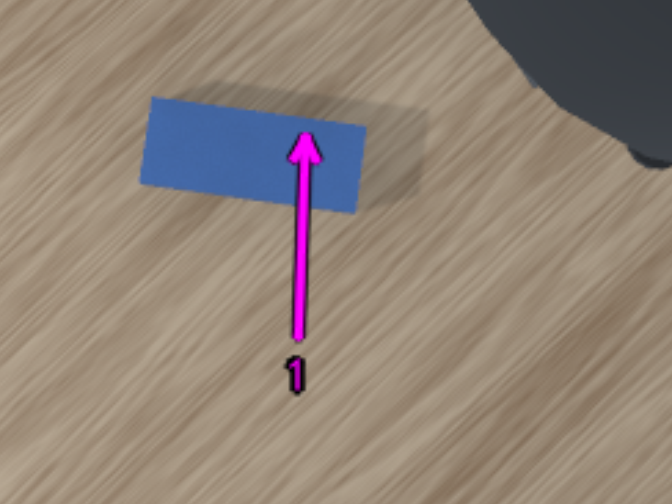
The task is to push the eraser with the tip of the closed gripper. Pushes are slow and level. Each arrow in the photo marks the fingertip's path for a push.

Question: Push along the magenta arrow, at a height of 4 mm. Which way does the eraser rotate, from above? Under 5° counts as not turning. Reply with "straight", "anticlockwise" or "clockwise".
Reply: anticlockwise
